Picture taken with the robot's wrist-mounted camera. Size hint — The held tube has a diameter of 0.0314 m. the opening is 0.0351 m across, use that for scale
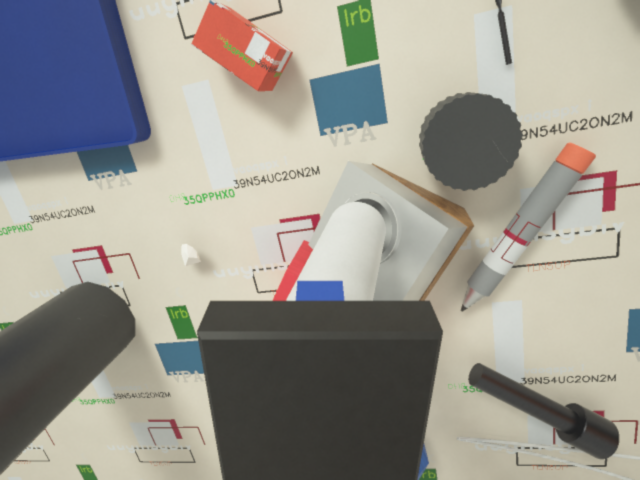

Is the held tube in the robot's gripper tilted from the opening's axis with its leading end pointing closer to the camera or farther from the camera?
farther
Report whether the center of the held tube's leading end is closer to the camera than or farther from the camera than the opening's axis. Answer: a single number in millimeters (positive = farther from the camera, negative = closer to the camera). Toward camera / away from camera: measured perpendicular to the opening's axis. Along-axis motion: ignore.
-2.4
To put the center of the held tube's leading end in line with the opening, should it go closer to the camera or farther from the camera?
farther
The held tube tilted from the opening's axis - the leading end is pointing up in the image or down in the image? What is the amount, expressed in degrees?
up, 23°
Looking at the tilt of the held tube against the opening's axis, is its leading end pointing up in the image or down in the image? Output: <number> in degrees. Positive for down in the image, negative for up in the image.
-23
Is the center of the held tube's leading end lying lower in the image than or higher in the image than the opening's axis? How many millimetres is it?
higher, 0.4 mm
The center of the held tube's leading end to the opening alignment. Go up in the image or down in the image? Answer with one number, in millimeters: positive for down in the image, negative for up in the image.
0.4
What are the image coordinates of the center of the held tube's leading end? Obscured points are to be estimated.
x=356, y=229
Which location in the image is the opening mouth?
x=365, y=229
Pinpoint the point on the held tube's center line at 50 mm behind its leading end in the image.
x=340, y=275
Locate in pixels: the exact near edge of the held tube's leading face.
x=384, y=222
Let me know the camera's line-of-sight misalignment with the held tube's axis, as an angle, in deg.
25°
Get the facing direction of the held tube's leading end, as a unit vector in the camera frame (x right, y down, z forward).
[0.23, -0.43, 0.87]
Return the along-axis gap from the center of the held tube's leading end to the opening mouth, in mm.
11.4 mm
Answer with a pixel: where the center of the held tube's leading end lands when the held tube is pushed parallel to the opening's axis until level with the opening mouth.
x=368, y=228
